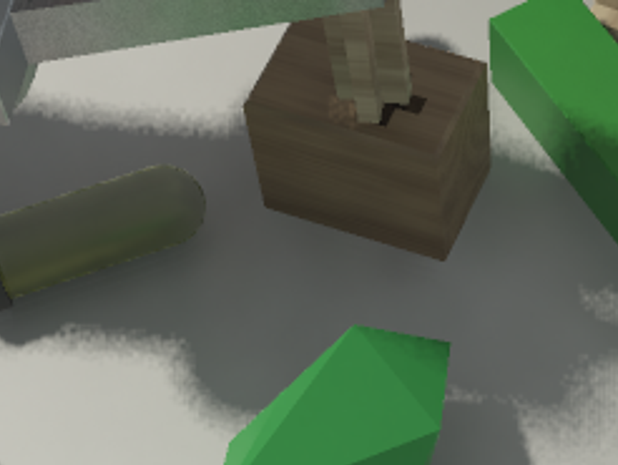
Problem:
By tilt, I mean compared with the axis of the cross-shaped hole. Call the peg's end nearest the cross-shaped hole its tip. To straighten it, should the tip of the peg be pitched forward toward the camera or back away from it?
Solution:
The tip should be pitched forward toward the camera.
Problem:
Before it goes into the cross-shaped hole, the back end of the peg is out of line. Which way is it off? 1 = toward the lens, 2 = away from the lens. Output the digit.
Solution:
1
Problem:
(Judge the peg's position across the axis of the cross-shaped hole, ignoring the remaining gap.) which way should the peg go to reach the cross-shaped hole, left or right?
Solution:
right
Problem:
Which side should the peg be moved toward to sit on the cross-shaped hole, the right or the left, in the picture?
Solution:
right
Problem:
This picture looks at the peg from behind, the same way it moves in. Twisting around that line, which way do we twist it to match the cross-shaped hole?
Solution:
Clockwise.
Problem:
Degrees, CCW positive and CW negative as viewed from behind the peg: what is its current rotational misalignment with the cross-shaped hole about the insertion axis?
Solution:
13°
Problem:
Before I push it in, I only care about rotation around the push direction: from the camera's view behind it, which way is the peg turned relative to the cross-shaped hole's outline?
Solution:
Counterclockwise
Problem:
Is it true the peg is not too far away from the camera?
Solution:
Yes
